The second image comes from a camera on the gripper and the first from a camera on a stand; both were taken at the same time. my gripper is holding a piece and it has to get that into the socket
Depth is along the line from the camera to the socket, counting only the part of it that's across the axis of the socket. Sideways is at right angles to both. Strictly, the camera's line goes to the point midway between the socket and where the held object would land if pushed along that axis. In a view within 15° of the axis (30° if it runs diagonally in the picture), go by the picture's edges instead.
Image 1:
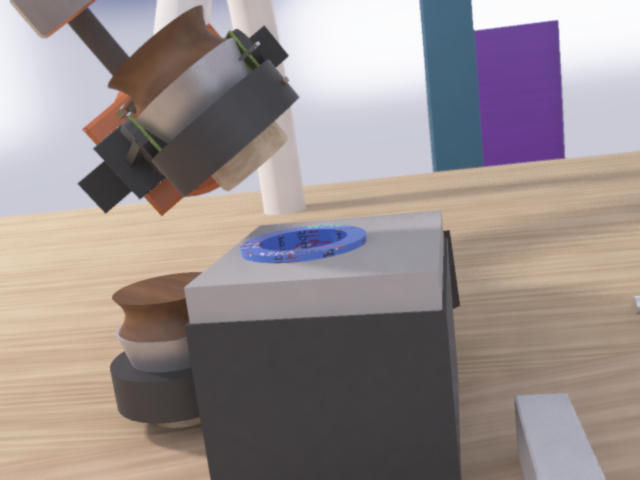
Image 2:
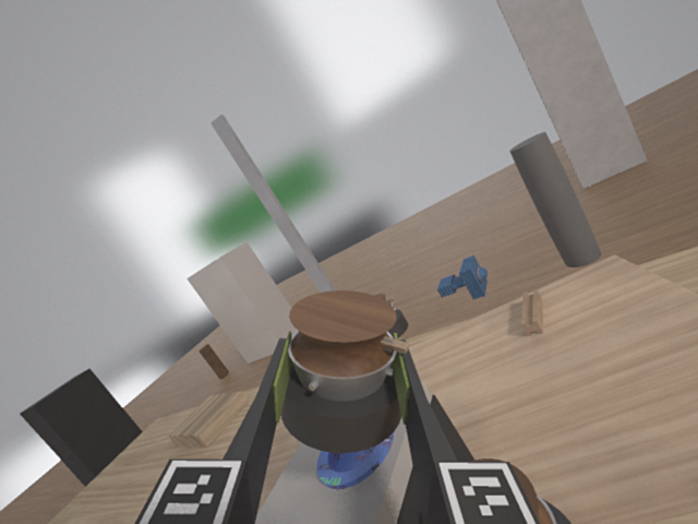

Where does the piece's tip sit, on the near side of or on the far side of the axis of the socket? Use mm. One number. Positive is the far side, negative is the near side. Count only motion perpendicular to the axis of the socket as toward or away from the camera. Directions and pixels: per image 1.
12
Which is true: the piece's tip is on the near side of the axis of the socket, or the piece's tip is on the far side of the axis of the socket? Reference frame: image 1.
far side
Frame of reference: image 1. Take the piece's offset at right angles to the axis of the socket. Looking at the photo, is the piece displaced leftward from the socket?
Yes
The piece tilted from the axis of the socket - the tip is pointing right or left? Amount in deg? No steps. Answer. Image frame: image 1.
33 degrees right
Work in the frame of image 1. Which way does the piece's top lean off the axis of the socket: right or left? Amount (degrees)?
33 degrees left
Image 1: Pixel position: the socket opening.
(303, 239)
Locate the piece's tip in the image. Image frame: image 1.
(257, 165)
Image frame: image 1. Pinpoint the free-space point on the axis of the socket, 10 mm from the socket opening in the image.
(299, 209)
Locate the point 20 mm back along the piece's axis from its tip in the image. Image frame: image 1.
(217, 119)
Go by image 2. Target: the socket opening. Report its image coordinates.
(353, 444)
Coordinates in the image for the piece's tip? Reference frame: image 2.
(341, 416)
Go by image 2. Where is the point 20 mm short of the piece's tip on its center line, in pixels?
(341, 377)
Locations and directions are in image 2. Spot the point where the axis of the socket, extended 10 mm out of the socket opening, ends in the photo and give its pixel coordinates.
(342, 429)
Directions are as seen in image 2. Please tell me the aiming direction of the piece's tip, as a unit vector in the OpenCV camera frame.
[-0.02, 0.94, 0.34]
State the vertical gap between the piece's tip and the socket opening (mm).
24
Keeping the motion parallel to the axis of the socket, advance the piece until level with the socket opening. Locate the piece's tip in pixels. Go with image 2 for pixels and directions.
(370, 459)
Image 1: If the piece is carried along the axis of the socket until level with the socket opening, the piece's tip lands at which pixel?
(267, 236)
